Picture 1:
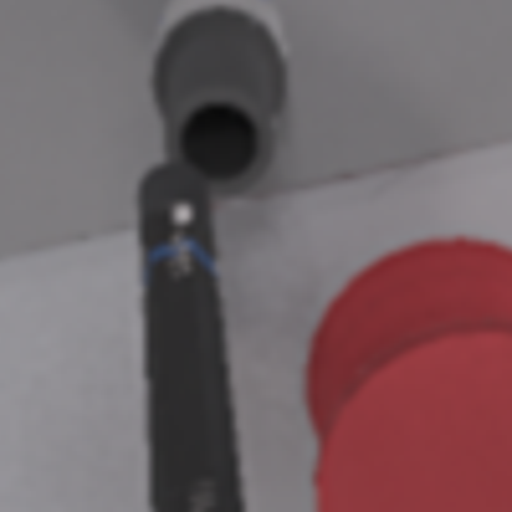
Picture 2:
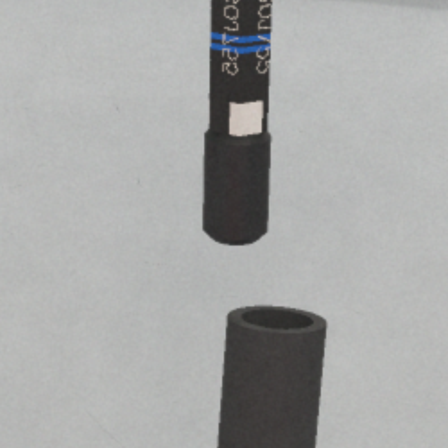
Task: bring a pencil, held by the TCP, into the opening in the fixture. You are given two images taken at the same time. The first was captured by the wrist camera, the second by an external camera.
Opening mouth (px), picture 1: (219, 142)
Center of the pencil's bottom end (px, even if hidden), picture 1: (173, 192)
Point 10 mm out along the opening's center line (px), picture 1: (218, 164)
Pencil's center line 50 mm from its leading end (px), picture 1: (190, 414)
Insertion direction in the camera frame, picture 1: [0.00, -0.43, 0.90]
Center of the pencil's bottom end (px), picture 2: (235, 237)
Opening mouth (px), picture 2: (277, 319)
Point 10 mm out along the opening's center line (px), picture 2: (284, 231)
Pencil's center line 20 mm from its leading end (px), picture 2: (239, 59)
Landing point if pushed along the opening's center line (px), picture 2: (229, 314)
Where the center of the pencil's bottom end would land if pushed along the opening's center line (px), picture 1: (175, 172)
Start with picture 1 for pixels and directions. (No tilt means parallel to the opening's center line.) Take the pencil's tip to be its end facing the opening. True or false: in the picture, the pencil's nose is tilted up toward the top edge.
True
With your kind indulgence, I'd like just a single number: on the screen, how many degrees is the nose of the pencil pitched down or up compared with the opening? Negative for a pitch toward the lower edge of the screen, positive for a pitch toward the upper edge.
+7°
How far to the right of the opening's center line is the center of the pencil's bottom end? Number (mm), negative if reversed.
-4.5
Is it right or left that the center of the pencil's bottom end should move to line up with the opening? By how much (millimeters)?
Right, 4.5 mm
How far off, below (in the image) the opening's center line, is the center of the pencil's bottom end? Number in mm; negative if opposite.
+3.1
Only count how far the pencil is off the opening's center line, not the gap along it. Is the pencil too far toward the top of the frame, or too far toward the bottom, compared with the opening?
Too far toward the bottom
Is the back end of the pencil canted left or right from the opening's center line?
Right
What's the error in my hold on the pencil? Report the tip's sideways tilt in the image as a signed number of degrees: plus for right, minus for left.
-3°
